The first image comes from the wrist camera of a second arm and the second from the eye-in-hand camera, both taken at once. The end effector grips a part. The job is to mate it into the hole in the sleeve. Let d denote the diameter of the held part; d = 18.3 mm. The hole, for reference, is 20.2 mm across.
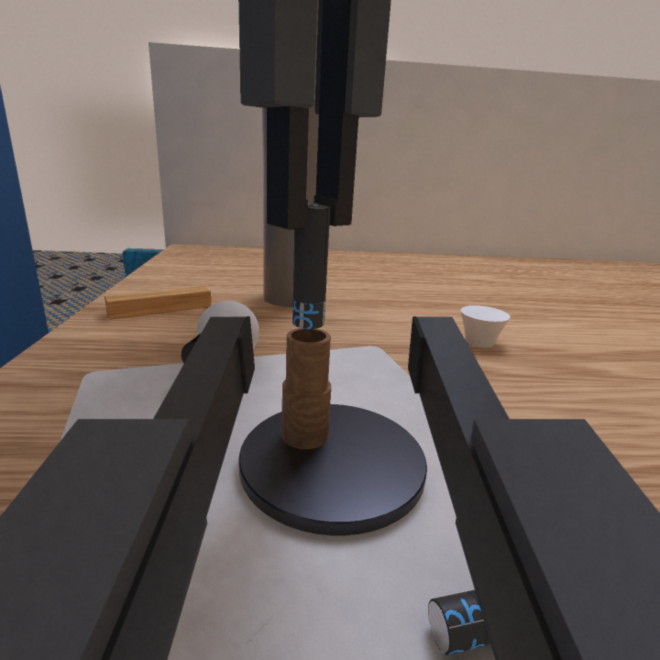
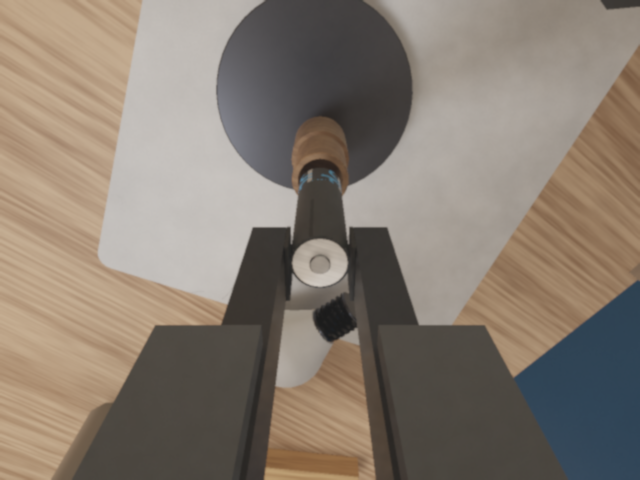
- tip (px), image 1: x=308, y=323
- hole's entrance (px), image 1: x=308, y=335
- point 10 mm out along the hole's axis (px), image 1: x=309, y=319
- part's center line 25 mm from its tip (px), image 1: x=310, y=281
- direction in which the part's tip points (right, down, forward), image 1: [-0.05, 0.93, 0.37]
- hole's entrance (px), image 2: x=320, y=180
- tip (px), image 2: x=320, y=187
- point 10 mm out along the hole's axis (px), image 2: x=320, y=188
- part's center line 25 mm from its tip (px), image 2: x=320, y=210
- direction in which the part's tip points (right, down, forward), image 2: [0.00, -0.46, 0.89]
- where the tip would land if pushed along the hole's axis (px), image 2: x=320, y=182
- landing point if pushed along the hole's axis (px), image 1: x=308, y=334
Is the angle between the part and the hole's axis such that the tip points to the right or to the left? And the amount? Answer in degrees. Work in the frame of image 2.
0 degrees
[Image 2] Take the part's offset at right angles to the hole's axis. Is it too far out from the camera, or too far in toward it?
Too far out from the camera, 1 mm.
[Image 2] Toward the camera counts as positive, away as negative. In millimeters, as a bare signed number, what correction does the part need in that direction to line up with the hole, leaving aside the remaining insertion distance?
1
